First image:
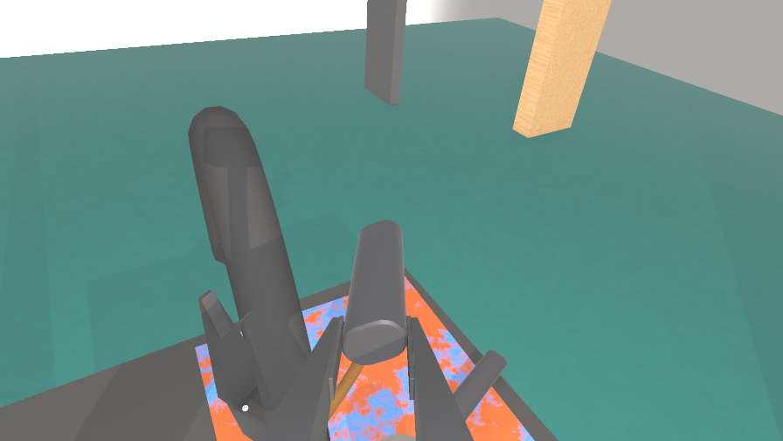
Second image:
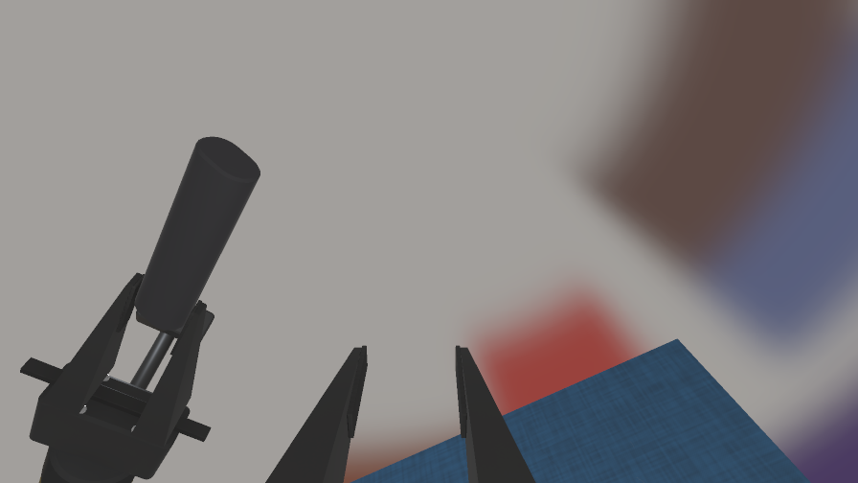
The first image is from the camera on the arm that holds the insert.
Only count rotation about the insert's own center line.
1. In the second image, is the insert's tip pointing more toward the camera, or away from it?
Toward
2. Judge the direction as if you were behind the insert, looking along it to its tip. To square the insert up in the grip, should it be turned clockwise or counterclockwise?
Clockwise
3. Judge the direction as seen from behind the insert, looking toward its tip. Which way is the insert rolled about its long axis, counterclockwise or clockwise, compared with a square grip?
Counterclockwise
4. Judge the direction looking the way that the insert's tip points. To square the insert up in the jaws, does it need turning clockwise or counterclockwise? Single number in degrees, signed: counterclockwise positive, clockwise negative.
-20.9
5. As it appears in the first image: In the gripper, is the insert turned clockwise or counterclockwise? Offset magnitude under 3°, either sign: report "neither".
Counterclockwise
